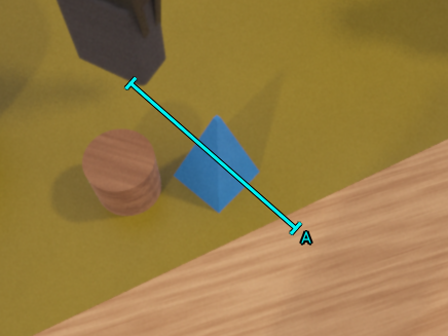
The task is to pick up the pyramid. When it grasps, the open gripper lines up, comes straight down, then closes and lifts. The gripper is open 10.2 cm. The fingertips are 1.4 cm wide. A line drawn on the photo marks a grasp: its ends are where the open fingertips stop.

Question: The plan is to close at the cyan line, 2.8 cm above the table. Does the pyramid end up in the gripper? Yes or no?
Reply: Yes
